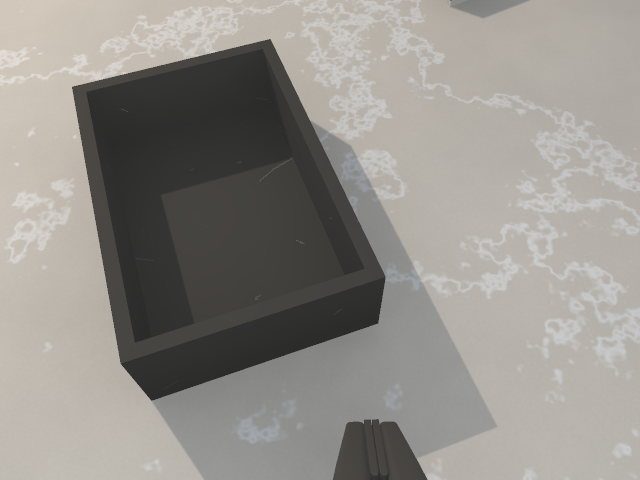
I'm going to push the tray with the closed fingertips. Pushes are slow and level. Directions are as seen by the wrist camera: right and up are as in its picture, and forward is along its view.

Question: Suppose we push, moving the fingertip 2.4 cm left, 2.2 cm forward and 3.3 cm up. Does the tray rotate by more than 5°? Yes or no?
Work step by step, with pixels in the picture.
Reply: The push goes from (371, 451) to (276, 302).
In the picture, it goes mostly up.
The center of mass is at (219, 206).
The push's line passes through the center of mass.
Pushing up, through the center of mass, slides it with almost no turn.
Answer: No

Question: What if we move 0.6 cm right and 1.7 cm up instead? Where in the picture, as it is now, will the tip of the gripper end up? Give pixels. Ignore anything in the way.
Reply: (394, 381)

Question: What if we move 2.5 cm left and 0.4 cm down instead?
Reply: (265, 467)
